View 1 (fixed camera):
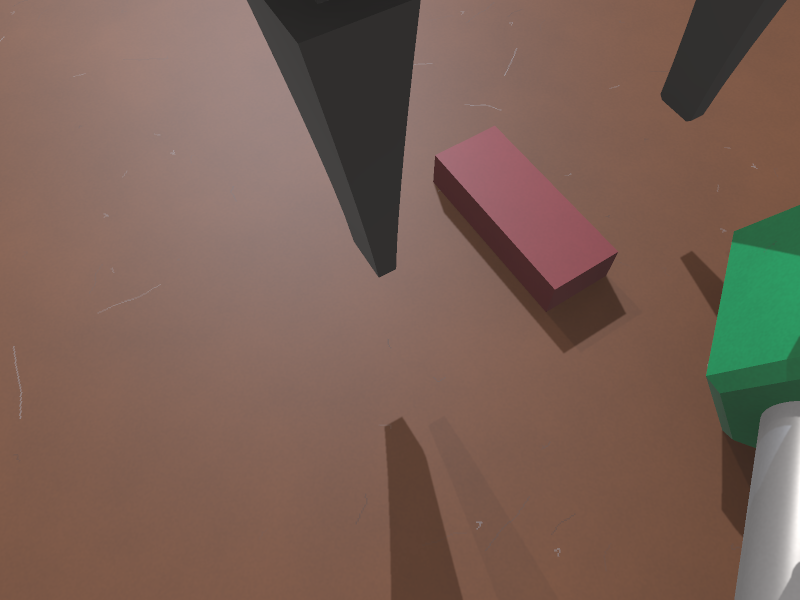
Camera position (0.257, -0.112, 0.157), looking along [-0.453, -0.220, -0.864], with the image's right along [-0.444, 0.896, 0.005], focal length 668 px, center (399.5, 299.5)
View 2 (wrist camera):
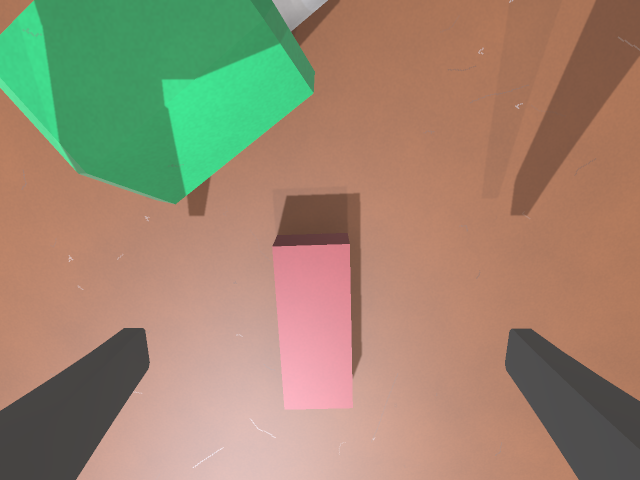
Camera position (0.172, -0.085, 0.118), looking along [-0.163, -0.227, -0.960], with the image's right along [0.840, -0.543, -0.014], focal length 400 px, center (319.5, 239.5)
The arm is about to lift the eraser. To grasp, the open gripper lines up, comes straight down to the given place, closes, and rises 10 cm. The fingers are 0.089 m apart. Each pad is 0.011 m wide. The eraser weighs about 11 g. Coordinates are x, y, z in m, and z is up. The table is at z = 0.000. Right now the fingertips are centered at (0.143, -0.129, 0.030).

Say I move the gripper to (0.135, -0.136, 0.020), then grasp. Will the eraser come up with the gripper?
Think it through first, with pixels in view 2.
Open fingertips: (156, 358) and (476, 359)
Their height above the table: 0.020 m
Way in: clear.
Between the pads: nothing. They close 0.009 m short of it.
Answer: No

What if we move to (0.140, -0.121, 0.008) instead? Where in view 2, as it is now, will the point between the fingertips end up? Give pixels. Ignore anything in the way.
(302, 291)

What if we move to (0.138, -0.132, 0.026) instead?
(313, 355)

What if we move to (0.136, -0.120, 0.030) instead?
(280, 330)
